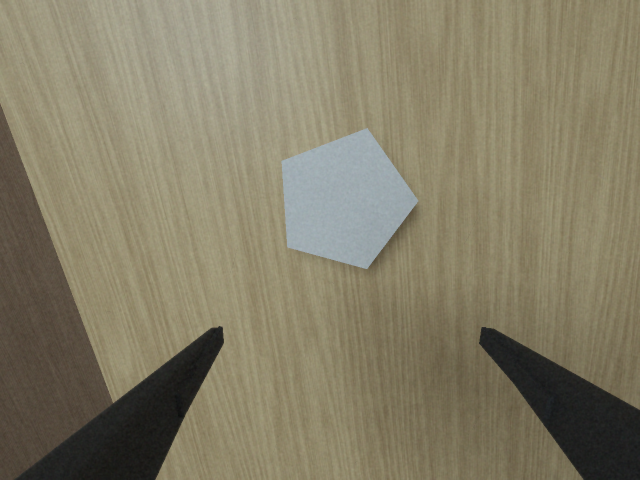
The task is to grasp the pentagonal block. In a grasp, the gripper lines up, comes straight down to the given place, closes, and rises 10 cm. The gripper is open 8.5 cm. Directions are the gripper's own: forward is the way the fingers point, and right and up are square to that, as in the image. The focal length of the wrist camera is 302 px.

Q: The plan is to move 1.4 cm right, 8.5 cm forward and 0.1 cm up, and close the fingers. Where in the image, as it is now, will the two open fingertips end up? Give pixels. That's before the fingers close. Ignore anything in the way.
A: (290, 255) and (431, 255)

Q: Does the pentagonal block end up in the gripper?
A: No

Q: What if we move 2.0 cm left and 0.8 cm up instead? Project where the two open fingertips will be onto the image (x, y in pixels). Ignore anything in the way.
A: (162, 311) and (422, 311)

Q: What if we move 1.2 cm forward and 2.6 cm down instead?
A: (238, 375) and (456, 376)
